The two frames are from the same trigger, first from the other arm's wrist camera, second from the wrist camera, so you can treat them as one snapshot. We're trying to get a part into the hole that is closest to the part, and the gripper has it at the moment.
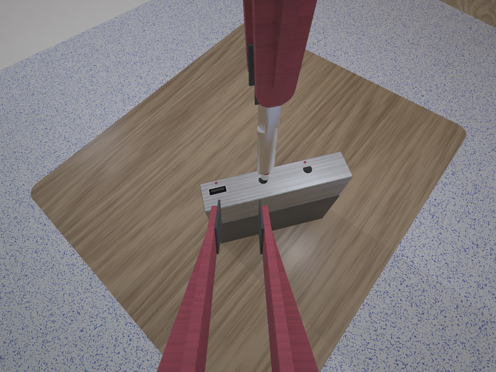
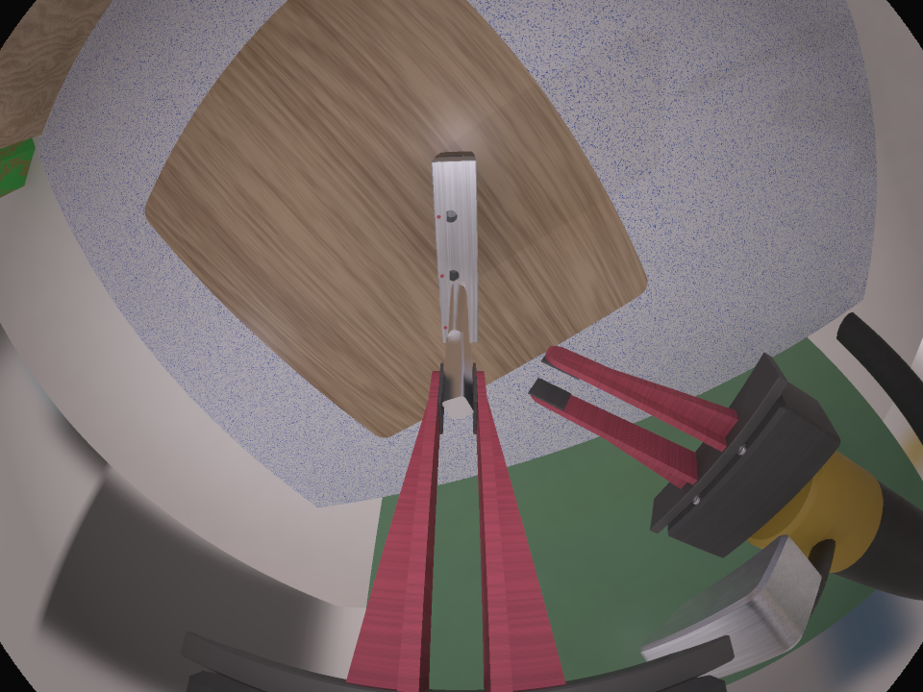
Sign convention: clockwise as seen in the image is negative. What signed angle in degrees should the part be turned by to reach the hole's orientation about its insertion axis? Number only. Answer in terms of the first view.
-22
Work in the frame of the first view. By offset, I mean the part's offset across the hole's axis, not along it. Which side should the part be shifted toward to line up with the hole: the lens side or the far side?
the far side
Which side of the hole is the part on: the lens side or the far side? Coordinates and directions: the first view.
the lens side
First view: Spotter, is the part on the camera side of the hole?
Yes
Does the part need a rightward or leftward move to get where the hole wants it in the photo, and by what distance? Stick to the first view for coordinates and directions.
Leftward, 1 mm
